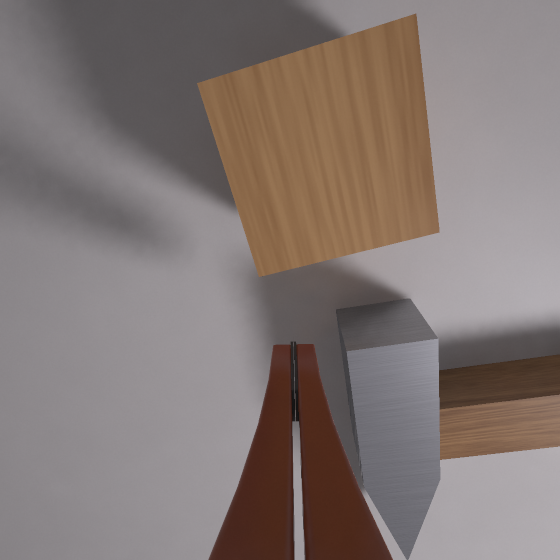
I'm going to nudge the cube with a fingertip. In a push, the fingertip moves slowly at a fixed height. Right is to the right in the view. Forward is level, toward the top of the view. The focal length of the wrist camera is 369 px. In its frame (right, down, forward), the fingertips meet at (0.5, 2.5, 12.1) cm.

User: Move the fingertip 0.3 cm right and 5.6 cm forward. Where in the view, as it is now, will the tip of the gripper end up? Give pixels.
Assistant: (308, 182)

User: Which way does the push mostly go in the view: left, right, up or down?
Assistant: up

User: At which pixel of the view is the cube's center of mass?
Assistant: (318, 154)

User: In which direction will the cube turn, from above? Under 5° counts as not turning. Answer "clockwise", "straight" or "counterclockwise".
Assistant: clockwise

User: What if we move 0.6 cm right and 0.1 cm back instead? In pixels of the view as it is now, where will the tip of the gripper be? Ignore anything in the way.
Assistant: (312, 359)

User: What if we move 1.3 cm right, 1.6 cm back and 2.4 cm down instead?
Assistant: (323, 354)
